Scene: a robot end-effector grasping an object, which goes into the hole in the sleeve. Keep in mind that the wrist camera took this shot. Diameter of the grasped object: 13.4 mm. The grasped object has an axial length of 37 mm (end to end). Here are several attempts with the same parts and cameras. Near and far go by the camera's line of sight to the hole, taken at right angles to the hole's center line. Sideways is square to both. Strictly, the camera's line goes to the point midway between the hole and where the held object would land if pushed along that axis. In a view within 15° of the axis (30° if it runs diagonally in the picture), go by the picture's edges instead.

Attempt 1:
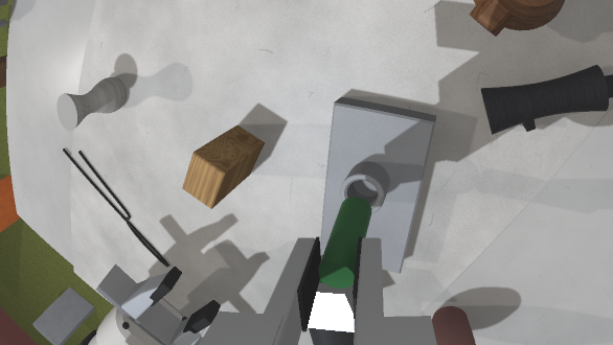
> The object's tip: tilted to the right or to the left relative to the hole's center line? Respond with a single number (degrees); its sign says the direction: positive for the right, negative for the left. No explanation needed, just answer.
-5

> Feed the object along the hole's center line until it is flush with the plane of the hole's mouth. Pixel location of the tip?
[361, 198]

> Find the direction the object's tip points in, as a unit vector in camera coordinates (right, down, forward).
[0.13, -0.62, 0.77]

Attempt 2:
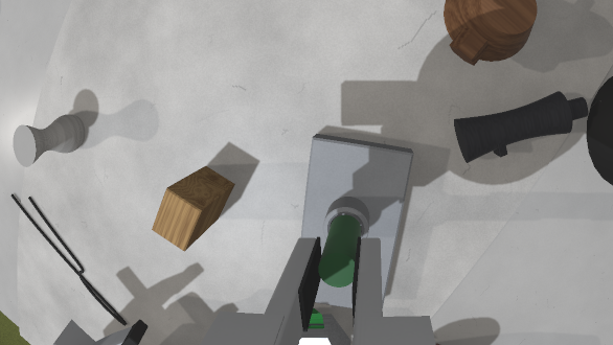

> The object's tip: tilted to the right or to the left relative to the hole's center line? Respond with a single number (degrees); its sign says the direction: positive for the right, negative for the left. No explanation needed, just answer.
0

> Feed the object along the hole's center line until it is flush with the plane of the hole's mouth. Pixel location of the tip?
[345, 229]

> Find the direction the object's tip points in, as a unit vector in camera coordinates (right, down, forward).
[-0.02, -0.33, 0.94]

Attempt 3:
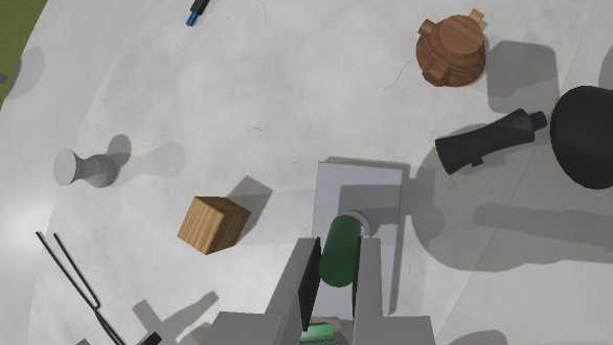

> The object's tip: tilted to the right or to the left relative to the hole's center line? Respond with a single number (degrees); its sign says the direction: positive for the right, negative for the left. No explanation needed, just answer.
0

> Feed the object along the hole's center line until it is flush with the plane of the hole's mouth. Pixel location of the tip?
[349, 226]

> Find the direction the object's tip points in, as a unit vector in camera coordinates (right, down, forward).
[-0.02, -0.33, 0.94]

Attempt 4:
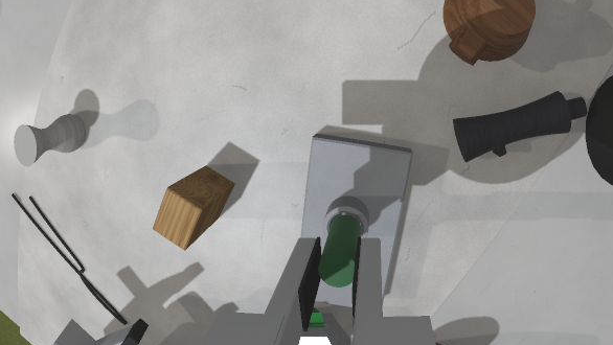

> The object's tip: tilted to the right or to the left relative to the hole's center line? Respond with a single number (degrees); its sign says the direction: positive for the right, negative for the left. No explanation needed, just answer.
0

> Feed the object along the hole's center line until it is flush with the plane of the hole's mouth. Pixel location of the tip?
[345, 228]

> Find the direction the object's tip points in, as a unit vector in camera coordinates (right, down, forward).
[-0.02, -0.33, 0.94]

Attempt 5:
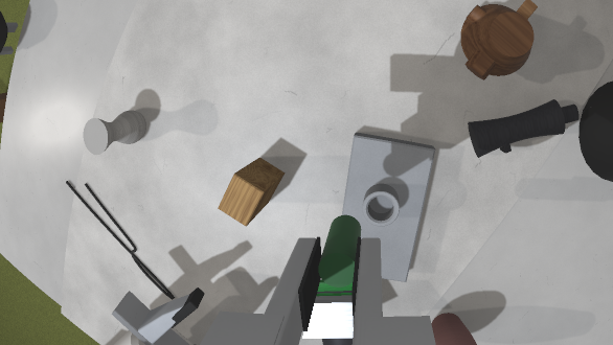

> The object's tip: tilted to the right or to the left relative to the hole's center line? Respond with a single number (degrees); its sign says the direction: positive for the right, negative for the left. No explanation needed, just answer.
-2

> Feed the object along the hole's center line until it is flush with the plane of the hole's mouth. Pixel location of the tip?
[354, 199]

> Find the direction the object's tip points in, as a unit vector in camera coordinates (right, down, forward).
[-0.02, -0.33, 0.94]

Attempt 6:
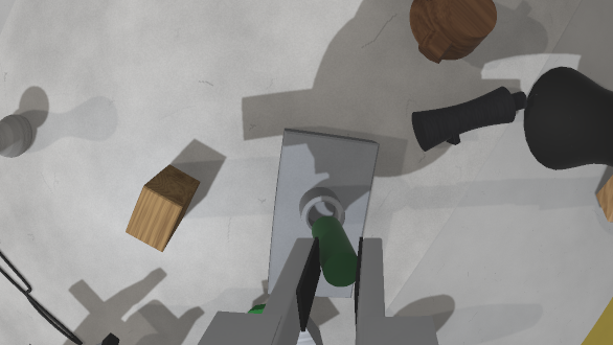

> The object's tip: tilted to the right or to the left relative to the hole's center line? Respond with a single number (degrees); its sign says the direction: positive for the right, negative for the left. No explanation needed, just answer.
0

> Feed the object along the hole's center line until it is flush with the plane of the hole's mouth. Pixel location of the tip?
[323, 222]

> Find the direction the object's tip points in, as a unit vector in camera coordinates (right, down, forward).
[-0.28, -0.32, 0.91]

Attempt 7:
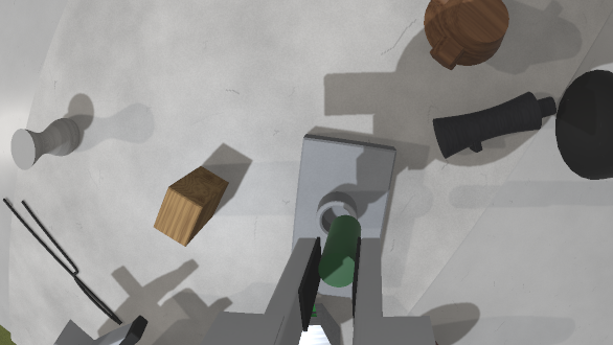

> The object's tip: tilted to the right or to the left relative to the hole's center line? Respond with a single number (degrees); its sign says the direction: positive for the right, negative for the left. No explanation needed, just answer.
+4

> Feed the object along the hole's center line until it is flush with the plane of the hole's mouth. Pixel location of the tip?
[345, 217]

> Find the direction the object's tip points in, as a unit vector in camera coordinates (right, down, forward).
[-0.02, -0.33, 0.94]

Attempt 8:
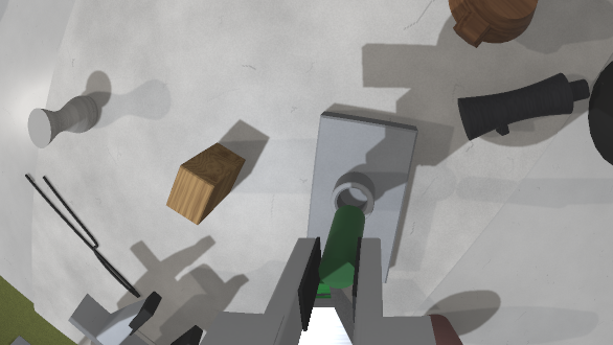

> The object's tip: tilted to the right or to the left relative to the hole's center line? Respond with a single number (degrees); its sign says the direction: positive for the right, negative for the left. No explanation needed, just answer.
+1

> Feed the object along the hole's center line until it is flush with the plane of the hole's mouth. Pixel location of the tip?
[351, 208]

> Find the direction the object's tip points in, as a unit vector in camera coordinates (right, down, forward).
[0.04, -0.49, 0.87]
